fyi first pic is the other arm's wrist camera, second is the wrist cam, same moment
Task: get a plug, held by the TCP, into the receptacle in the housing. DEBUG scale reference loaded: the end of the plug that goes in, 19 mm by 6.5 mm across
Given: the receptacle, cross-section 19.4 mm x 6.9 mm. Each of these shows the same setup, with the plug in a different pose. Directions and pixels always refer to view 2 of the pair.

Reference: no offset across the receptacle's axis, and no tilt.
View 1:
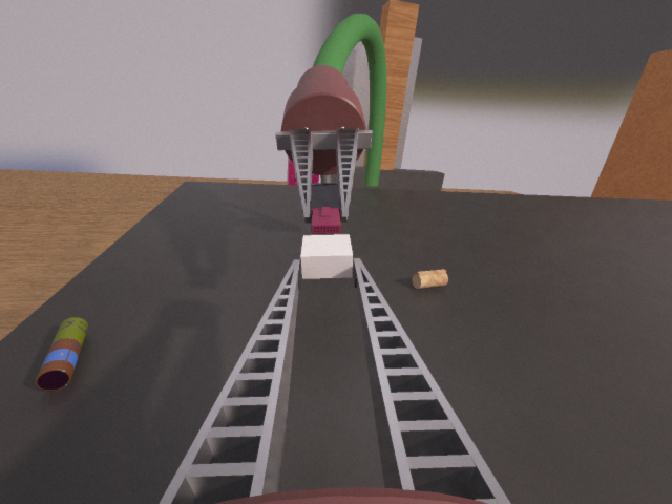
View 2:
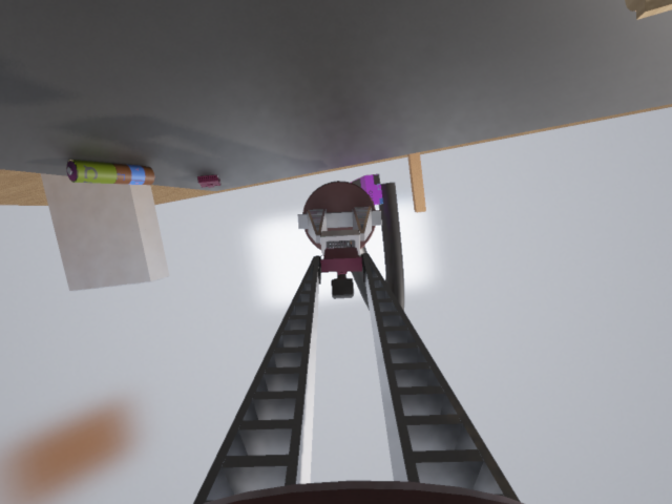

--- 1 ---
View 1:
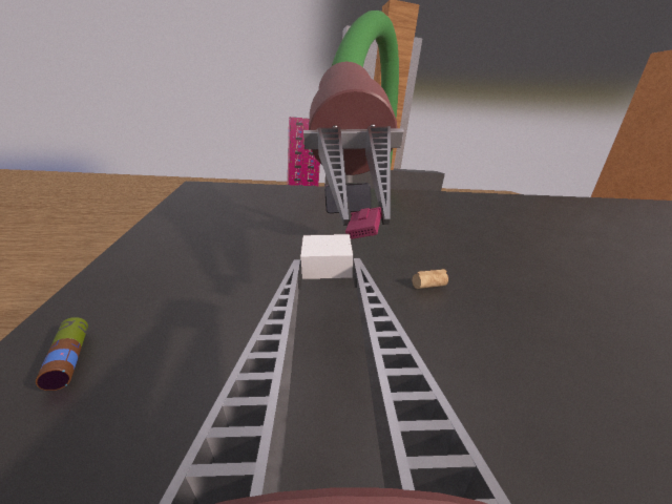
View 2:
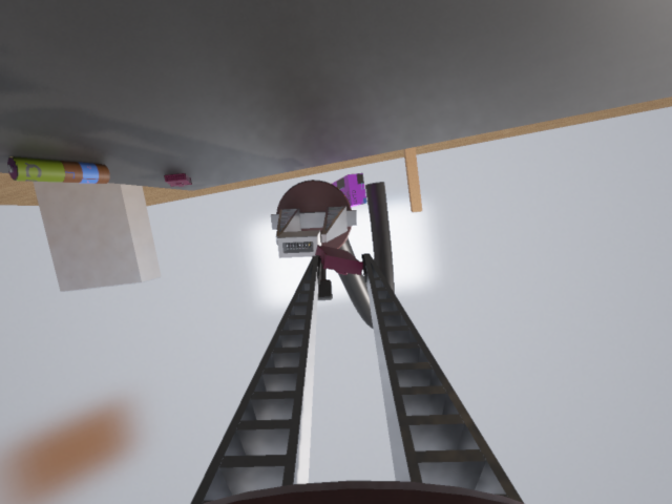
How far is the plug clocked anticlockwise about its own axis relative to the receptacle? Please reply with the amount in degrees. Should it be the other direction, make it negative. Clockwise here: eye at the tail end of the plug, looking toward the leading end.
-17

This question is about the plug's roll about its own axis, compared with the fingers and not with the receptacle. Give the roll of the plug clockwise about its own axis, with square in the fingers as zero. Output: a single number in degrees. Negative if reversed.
17

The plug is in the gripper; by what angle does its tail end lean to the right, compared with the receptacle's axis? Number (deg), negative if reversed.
15

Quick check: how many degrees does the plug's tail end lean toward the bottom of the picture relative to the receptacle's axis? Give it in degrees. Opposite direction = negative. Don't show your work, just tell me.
1

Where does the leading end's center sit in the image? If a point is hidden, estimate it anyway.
(331, 252)

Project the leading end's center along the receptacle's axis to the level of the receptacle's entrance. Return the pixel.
(331, 248)

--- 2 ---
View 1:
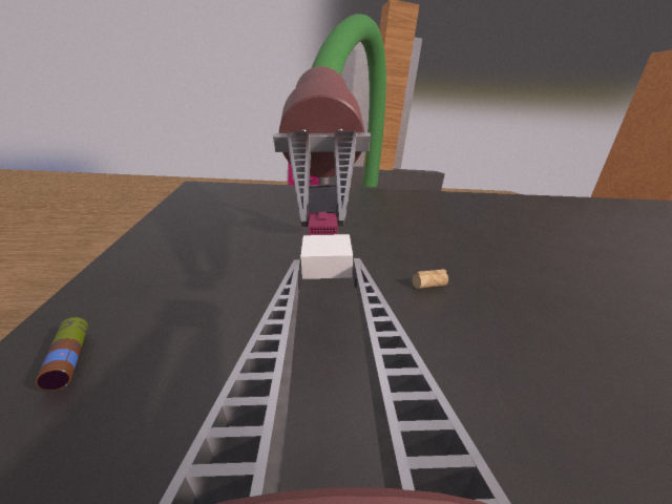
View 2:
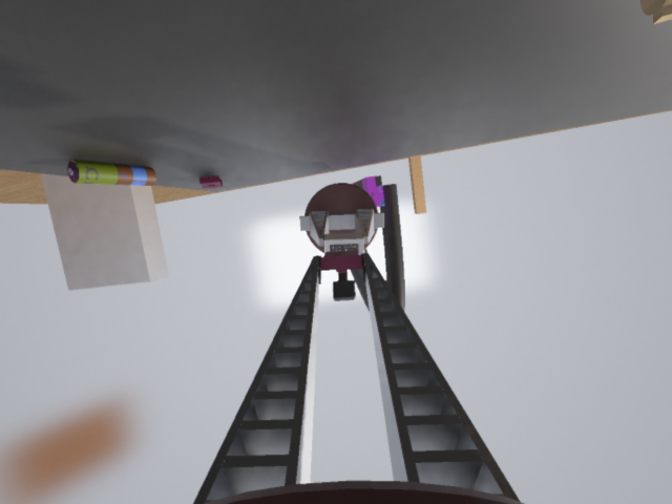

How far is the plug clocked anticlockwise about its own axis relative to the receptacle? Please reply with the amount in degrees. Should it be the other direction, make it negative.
0

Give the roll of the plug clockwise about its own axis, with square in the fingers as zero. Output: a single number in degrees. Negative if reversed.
0

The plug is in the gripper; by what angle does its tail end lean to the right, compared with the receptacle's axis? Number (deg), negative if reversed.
-1

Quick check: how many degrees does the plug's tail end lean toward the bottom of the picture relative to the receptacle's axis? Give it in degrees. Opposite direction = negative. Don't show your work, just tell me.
-7

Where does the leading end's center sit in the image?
(341, 256)

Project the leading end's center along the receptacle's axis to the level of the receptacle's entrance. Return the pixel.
(341, 249)

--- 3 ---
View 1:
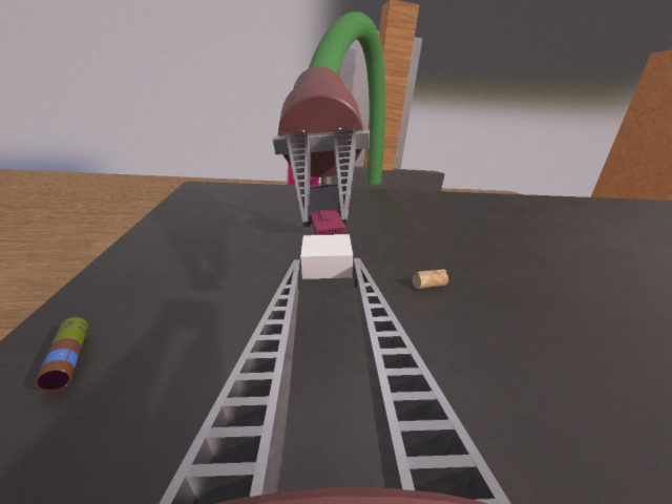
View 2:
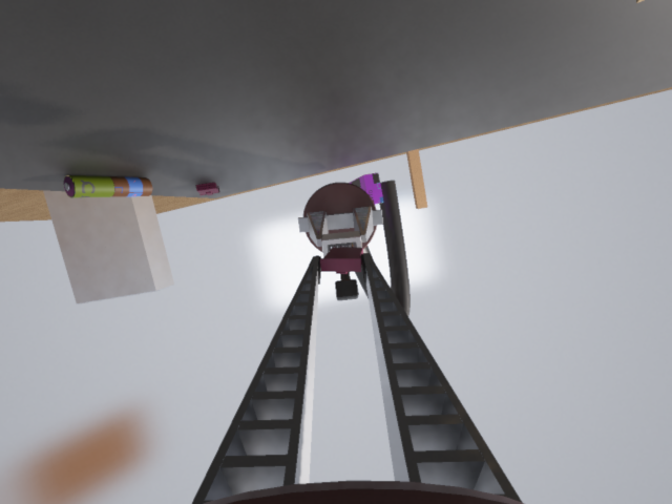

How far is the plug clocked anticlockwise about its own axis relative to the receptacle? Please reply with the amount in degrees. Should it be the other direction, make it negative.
-3

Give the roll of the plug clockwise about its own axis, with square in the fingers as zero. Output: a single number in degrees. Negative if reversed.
0

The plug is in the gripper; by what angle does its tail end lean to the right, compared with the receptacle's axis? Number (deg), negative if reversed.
-9

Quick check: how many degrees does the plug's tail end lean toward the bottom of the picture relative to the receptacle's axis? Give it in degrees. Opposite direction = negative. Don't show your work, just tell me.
1

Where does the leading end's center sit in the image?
(347, 252)

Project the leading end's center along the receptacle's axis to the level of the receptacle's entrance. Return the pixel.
(346, 246)

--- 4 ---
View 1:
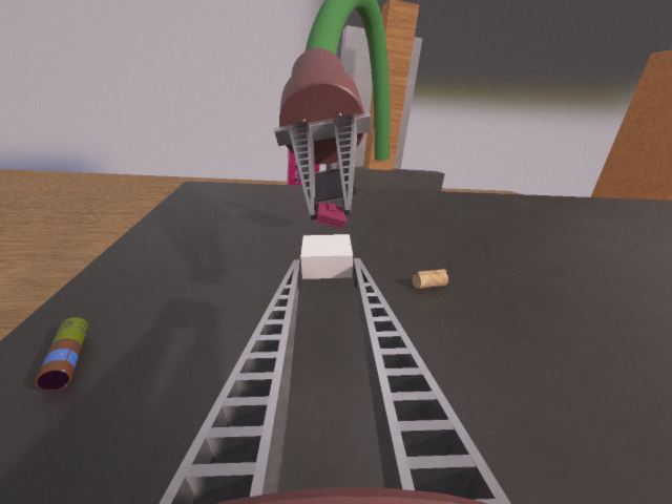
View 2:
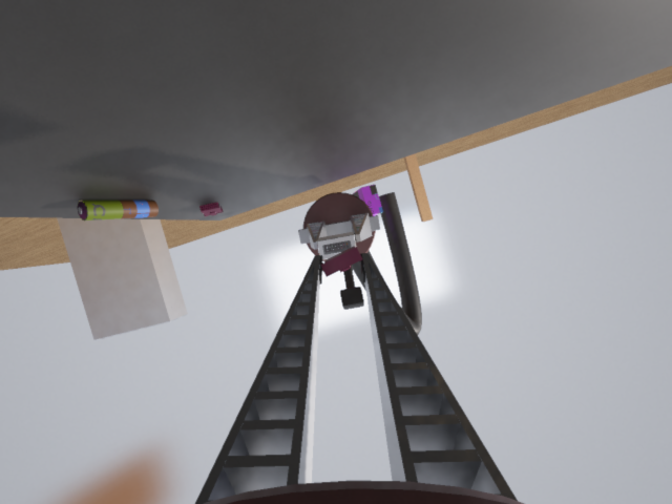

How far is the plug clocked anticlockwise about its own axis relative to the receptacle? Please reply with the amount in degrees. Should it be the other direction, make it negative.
17

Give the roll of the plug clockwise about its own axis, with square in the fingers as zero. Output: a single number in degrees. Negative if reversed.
-24

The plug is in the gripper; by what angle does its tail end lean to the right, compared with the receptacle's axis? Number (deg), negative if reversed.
-1

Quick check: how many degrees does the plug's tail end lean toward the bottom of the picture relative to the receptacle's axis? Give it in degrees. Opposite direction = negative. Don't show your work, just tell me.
-5

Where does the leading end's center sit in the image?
(342, 257)

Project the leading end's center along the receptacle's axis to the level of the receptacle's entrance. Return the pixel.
(342, 250)

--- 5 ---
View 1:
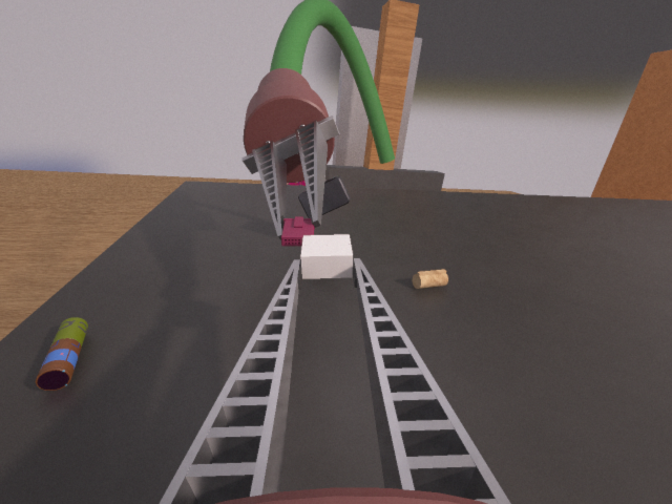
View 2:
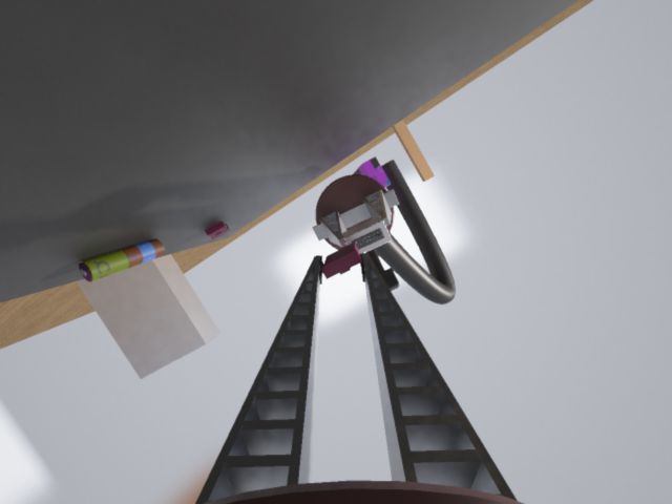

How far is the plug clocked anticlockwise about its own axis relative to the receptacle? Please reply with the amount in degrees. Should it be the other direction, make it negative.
2

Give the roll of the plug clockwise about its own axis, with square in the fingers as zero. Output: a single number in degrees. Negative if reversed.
-24

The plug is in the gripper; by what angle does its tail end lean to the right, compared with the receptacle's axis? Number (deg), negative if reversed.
-2

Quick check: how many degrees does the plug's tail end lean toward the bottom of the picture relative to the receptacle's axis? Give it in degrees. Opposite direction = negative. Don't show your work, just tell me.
-1

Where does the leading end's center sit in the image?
(342, 253)

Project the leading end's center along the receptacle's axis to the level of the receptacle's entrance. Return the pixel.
(342, 251)
